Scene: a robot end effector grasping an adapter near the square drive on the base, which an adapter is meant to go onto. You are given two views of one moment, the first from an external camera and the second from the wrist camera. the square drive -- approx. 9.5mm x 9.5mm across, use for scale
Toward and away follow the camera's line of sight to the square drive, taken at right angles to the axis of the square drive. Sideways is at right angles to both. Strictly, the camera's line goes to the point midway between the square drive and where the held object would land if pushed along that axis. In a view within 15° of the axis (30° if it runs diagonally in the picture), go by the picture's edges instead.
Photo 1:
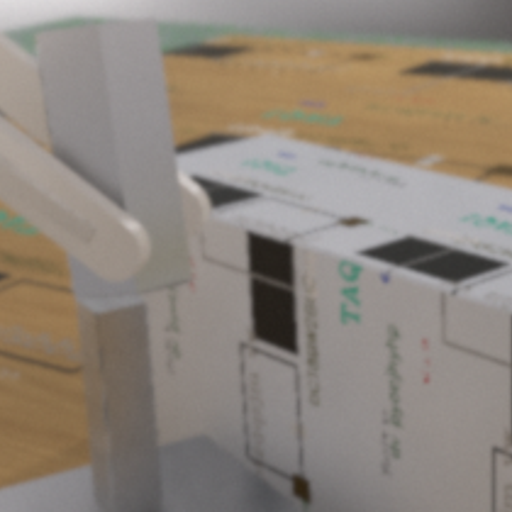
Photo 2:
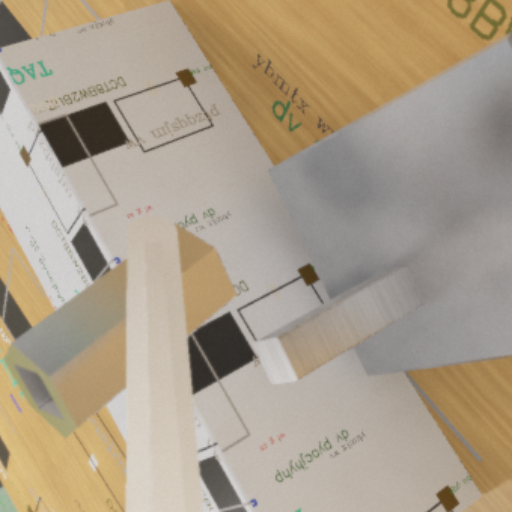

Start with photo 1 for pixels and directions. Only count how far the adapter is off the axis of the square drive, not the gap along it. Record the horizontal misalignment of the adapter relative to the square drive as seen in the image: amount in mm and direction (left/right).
3.5 mm right
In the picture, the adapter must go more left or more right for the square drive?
More left
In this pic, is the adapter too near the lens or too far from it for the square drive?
Too near
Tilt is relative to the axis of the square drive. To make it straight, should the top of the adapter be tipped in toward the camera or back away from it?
It should be tipped 10 degrees in toward the camera.
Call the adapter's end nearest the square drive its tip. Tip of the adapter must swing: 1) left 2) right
1
